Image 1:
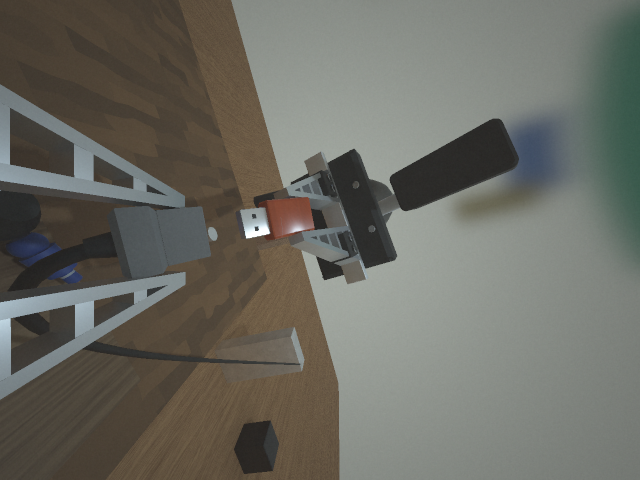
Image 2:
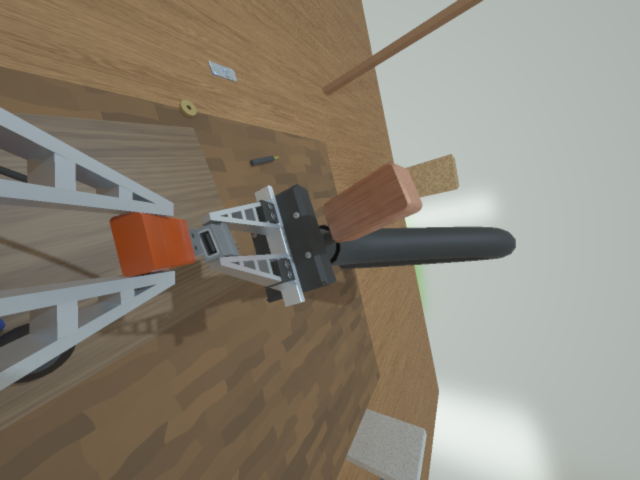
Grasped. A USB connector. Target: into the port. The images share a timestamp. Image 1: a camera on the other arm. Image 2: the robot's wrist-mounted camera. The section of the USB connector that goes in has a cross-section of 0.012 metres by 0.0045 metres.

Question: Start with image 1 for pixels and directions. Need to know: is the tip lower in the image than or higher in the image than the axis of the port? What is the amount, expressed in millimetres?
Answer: 0.1 mm lower

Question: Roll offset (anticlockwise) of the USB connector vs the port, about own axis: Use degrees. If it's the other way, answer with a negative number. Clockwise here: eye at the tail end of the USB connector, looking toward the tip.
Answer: -8.7

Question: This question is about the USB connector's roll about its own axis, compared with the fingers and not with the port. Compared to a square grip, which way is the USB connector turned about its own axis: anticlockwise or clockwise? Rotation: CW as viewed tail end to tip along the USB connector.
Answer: Anticlockwise

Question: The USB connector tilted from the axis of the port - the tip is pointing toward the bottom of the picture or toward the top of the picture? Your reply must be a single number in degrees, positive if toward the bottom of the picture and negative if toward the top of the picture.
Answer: 0.2

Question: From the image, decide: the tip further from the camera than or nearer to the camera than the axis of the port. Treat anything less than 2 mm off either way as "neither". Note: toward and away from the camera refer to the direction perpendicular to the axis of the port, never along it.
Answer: neither

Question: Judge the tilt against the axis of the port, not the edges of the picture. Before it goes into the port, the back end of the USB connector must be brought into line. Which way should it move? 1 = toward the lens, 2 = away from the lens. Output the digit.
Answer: 1

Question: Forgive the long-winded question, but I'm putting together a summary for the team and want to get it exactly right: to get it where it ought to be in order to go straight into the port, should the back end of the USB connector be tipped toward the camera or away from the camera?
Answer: Toward

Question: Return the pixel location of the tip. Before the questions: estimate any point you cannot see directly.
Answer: x=240, y=225

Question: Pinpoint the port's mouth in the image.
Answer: x=202, y=230

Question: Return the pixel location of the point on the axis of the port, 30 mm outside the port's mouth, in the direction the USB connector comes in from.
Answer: x=273, y=219

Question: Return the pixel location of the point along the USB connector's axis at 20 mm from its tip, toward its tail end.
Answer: x=280, y=218

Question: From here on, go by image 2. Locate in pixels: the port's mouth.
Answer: x=208, y=243

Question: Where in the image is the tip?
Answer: x=195, y=242

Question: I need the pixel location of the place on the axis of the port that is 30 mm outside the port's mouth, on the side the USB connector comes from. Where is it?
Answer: x=176, y=242

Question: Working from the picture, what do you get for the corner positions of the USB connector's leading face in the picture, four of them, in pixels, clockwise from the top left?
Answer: x=187, y=231, x=197, y=228, x=203, y=254, x=193, y=257

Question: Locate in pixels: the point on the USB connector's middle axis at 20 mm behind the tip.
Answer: x=168, y=243

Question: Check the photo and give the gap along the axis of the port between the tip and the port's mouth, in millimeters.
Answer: 14.2

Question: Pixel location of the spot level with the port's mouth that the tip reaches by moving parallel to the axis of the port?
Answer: x=208, y=243

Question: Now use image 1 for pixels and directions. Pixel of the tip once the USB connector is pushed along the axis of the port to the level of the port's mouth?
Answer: x=202, y=231
